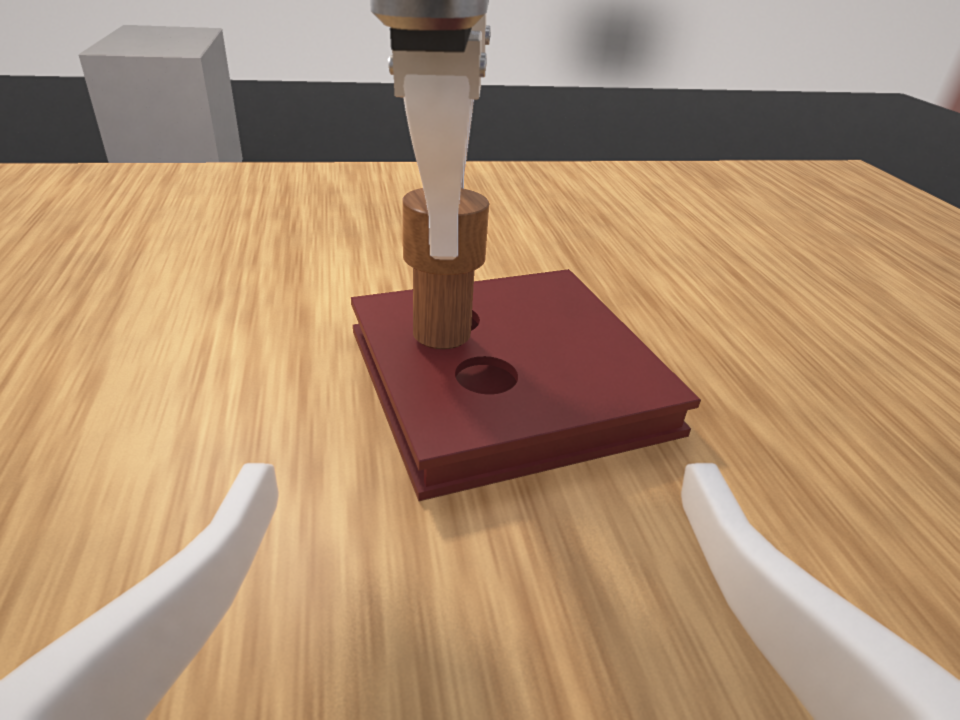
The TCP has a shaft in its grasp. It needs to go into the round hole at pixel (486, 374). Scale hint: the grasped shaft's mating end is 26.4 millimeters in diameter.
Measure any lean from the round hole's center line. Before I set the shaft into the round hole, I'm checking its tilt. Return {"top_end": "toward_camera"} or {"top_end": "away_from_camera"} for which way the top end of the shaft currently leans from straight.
{"top_end": "away_from_camera"}
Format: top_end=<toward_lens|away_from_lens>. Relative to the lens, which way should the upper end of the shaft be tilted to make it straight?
top_end=toward_lens
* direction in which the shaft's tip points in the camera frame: [-0.06, 0.84, 0.54]
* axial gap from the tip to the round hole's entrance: 2.3 mm
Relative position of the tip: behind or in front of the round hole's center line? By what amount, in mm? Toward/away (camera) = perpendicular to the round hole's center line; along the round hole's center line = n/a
behind, 24.4 mm
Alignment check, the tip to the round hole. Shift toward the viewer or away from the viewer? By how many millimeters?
toward, 24.4 mm
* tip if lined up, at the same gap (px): (487, 370)
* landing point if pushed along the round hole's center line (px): (441, 340)
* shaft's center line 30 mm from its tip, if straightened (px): (443, 277)
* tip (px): (441, 336)
